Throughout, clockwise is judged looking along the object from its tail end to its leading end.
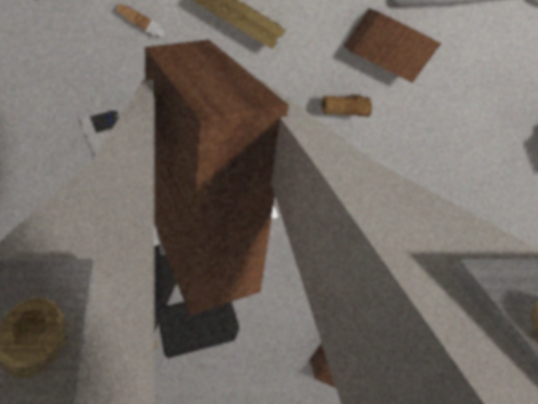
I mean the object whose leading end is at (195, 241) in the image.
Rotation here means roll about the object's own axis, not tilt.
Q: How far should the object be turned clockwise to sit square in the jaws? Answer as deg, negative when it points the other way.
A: 18
